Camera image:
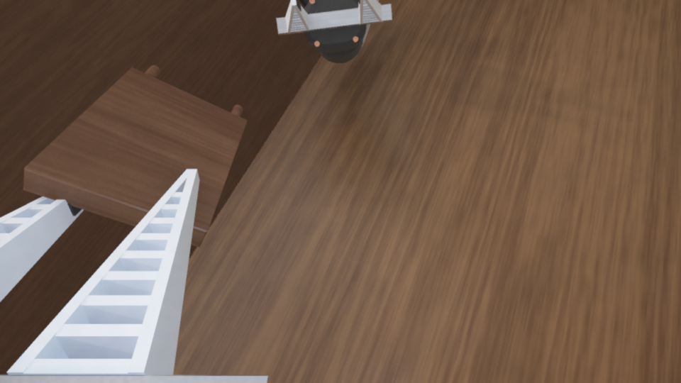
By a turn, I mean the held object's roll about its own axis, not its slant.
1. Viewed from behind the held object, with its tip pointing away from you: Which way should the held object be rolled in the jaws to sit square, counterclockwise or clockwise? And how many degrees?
30° counterclockwise
